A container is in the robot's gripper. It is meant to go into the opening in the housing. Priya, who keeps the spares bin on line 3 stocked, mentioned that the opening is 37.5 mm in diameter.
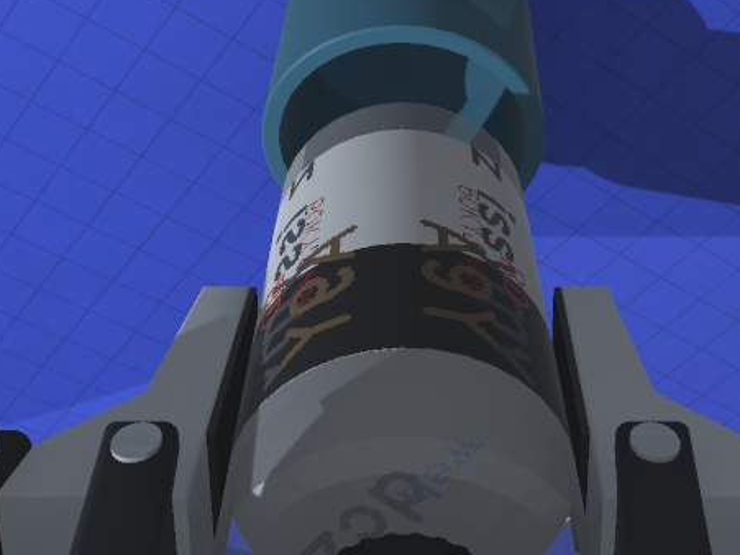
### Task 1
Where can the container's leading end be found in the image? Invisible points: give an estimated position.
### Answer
(402, 201)
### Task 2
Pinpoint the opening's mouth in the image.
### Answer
(403, 143)
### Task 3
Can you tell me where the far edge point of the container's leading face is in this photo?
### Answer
(399, 288)
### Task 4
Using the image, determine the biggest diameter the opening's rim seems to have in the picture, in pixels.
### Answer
248 px
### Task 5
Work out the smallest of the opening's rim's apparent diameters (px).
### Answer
189 px
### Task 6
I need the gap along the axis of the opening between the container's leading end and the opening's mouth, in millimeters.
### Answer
7.7 mm
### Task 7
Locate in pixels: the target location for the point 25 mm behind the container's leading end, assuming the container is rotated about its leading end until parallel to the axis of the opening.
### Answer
(396, 344)
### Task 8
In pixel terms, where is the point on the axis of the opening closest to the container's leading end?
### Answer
(401, 179)
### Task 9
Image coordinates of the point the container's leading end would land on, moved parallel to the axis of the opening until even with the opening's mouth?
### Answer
(403, 165)
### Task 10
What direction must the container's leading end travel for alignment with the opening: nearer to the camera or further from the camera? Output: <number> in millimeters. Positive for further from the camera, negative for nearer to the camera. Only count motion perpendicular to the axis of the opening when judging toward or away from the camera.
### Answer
-4.5
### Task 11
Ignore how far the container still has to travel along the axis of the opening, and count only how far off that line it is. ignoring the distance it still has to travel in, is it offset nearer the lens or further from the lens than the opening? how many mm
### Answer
further from the lens, 4.5 mm
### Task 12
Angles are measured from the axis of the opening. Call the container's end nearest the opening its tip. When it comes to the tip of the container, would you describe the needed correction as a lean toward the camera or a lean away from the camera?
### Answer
Toward
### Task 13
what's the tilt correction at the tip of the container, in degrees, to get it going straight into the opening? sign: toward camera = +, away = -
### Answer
+11°
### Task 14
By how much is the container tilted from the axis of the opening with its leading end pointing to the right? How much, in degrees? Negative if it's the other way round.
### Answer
-1
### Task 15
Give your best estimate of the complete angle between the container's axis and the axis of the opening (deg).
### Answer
11°
